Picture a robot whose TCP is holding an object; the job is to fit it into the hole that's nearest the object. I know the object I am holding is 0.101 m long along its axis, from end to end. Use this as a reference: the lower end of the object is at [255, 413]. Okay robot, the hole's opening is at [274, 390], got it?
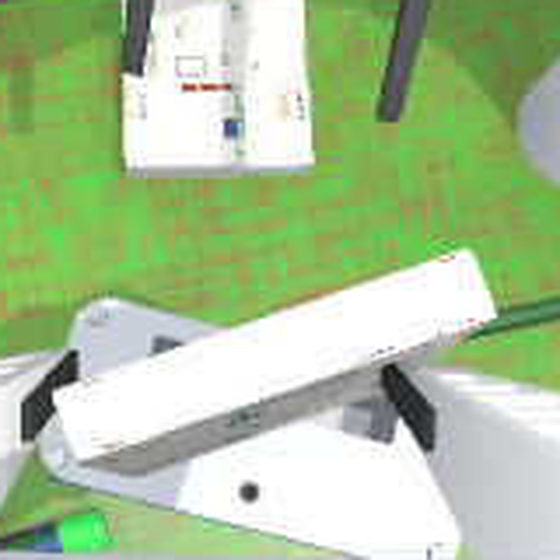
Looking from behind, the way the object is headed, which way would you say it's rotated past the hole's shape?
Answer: Counterclockwise.
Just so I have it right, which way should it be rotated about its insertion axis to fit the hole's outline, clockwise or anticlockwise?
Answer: Clockwise
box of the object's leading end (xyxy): [124, 351, 385, 476]
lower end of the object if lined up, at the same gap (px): [279, 385]
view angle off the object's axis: 5°
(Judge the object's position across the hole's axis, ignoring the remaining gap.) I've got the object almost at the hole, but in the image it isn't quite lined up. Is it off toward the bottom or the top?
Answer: bottom
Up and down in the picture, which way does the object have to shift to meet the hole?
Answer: Up
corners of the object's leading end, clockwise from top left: [124, 437], [371, 351], [385, 389], [137, 476]
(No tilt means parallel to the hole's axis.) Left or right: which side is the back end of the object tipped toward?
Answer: Left
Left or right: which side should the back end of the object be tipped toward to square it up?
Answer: Right
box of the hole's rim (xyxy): [143, 334, 402, 445]
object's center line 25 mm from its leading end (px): [258, 403]
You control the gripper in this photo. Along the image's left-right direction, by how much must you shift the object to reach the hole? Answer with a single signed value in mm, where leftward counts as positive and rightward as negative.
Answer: -6 mm
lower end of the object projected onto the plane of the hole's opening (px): [250, 417]
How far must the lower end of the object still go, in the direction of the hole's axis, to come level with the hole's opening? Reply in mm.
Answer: Can't tell exactly when looking along the axis: probably 2 to 28 mm. A side view would settle it.
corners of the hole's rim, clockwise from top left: [156, 334], [402, 399], [392, 445], [143, 380]
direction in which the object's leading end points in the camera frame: [0.00, 0.16, 0.99]
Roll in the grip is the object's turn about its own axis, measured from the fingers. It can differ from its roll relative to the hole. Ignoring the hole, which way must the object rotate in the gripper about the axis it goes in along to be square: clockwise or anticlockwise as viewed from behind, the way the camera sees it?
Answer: clockwise
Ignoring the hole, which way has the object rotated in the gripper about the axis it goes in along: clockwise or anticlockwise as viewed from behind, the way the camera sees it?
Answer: anticlockwise
